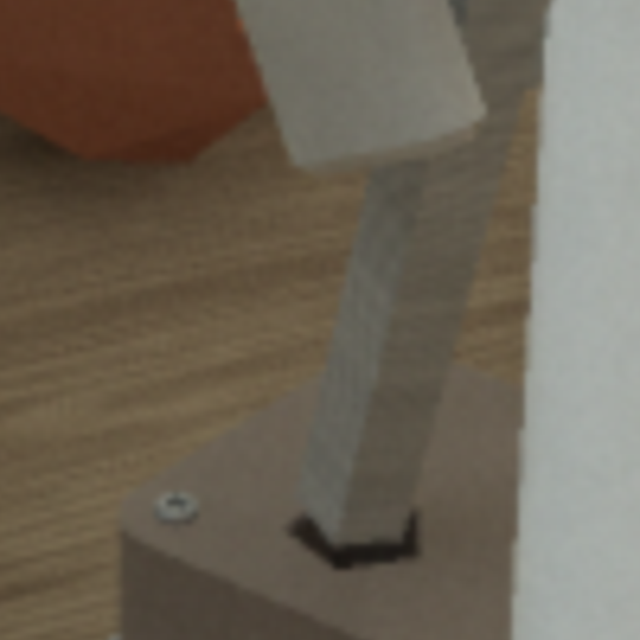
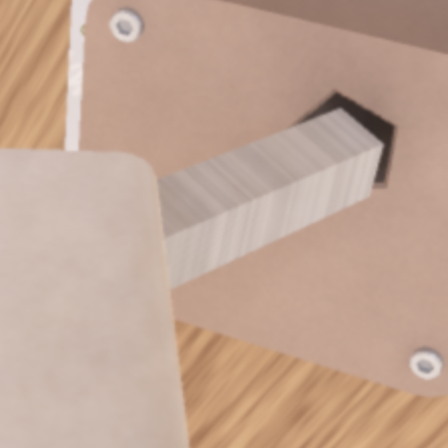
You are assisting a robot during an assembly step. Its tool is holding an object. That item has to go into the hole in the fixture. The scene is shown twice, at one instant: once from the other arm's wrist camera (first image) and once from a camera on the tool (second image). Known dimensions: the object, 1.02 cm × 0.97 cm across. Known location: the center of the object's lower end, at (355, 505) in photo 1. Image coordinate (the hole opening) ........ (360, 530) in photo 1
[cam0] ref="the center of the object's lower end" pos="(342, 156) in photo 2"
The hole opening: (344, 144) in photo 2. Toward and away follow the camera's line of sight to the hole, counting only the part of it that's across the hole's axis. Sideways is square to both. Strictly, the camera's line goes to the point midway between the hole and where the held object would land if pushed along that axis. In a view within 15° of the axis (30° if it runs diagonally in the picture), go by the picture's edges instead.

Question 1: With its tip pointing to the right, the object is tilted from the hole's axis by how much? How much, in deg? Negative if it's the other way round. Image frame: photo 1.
-7

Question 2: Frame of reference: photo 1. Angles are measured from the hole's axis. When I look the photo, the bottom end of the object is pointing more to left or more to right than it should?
left

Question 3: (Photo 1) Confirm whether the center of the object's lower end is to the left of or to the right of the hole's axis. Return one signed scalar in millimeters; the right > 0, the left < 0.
-0.5

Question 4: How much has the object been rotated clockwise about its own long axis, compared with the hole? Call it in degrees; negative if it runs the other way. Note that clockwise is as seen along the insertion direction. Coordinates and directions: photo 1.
+1

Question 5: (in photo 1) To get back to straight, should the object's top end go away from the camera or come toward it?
Away

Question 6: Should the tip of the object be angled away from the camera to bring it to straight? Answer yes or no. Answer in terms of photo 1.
no
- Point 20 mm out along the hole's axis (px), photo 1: (370, 334)
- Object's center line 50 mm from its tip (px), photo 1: (461, 86)
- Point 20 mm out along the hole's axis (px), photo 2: (283, 232)
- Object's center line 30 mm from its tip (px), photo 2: (181, 225)
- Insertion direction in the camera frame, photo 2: [0.45, -0.53, 0.71]
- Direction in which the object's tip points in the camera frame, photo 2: [0.67, -0.30, 0.68]
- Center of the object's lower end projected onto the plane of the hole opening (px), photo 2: (349, 146)
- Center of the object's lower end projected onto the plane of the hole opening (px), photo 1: (354, 528)
